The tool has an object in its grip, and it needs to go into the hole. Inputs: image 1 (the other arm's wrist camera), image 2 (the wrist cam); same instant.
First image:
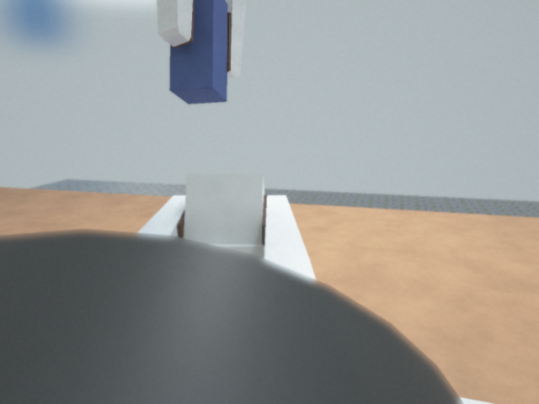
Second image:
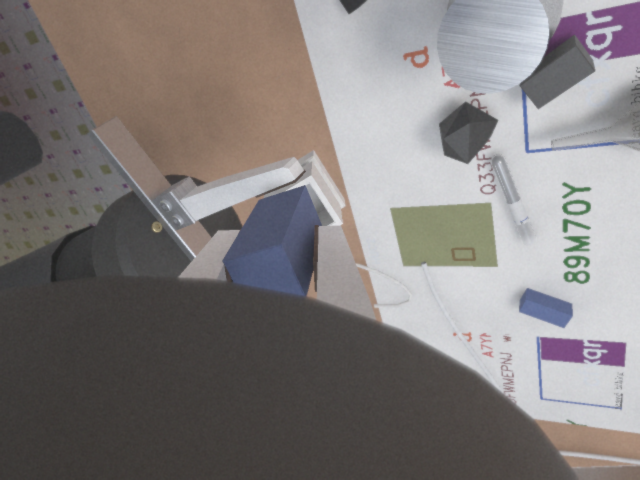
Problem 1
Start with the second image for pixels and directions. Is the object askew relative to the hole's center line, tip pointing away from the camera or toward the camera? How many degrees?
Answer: Toward, 5°

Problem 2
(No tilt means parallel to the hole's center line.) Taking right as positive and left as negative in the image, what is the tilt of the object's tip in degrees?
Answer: 6°

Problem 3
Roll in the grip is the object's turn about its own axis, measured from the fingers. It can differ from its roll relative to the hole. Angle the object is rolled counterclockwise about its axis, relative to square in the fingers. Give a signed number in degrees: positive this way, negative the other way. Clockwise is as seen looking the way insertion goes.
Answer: 18

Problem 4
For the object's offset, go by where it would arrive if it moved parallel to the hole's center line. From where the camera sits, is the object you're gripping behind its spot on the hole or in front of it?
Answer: In front

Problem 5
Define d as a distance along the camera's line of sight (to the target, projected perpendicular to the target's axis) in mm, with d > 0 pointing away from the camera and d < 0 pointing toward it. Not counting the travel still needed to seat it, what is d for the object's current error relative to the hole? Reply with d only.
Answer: -11.4

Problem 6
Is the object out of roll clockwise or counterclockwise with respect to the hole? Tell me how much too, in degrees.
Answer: Clockwise, 11°

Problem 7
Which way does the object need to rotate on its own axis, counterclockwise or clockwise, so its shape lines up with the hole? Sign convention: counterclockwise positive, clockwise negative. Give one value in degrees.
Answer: 11

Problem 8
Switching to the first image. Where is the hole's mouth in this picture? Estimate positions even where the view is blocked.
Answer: [228, 183]

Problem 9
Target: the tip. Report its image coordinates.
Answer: [199, 96]

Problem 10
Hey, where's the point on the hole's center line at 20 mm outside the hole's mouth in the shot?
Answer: [230, 121]

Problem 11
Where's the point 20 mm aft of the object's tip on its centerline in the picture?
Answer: [200, 37]

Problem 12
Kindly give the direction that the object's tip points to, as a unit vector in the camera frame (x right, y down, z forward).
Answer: [0.00, 1.00, -0.05]

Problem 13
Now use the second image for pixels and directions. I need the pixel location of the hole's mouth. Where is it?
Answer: [302, 214]

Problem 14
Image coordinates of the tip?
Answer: [291, 214]

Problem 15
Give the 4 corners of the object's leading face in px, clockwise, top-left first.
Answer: [259, 199], [305, 184], [323, 228], [278, 242]

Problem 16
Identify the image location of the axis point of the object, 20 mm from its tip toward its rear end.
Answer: [277, 247]

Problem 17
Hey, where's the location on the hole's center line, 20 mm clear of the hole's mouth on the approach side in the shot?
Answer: [300, 237]

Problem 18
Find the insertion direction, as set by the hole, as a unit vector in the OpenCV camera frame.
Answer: [-0.01, -0.40, 0.91]

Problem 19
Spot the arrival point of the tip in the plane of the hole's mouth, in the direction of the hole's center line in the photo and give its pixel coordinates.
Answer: [296, 183]

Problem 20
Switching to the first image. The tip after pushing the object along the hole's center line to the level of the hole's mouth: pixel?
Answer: [196, 186]
